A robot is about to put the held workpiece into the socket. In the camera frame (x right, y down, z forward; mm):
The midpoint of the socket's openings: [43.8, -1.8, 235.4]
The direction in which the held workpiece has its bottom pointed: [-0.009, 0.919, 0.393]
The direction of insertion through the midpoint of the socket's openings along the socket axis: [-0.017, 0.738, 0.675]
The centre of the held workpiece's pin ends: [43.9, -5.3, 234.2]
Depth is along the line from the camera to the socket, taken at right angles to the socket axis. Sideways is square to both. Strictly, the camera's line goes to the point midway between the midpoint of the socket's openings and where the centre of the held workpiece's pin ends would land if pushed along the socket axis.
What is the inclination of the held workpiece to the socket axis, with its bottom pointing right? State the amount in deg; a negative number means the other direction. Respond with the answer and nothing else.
5
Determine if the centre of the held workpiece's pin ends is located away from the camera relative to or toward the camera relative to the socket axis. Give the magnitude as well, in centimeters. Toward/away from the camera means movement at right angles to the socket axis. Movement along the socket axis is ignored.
away, 0.15 cm
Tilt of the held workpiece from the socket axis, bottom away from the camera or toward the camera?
toward
